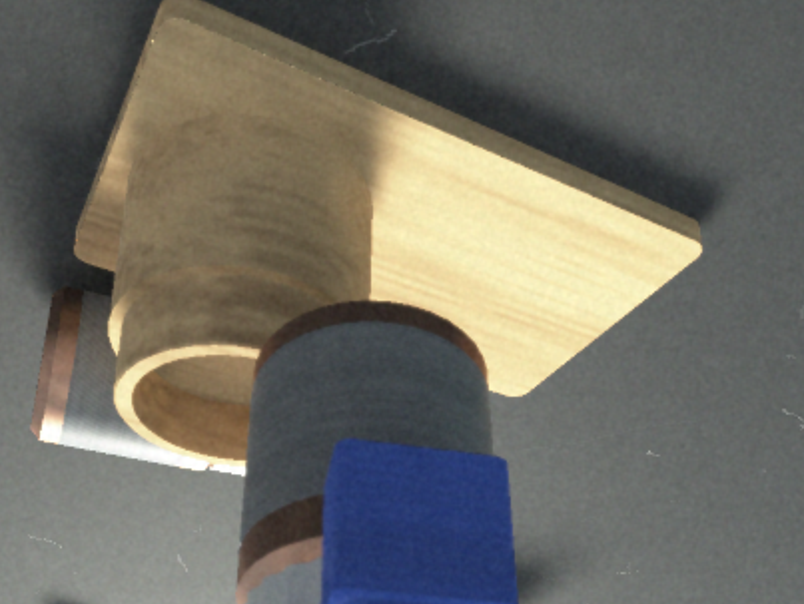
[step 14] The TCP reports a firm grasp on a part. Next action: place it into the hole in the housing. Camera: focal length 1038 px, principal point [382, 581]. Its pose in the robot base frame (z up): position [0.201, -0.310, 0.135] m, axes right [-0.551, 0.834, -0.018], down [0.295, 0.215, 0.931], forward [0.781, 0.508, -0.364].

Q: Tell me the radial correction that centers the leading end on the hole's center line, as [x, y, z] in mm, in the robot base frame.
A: [33.3, -4.4, 0.0]
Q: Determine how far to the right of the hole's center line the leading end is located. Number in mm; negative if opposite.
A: 19.2
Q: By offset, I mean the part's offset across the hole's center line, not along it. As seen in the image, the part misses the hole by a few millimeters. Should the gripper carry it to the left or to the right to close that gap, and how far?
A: To the left, 19.2 mm
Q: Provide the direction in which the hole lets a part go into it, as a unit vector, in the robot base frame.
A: [0.00, 0.00, -1.00]
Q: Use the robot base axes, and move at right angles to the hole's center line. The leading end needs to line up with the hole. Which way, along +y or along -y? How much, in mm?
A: 4.4 mm -y
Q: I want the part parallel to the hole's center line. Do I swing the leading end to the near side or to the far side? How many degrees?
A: 8.5° to the near side
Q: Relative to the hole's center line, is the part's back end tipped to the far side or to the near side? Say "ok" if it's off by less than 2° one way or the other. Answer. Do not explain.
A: near side
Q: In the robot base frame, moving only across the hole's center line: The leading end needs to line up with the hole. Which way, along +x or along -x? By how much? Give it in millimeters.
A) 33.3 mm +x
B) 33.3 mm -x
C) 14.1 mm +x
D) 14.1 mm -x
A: A
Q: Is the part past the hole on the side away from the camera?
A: No
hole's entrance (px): [235, 412]
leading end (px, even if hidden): [370, 374]
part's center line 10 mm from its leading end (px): [370, 433]
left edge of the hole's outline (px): [132, 405]
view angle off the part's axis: 48.9°
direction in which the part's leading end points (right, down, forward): [0.00, -0.87, 0.50]
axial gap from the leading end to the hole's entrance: 8.7 mm
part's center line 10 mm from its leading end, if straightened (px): [369, 440]
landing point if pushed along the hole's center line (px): [372, 319]
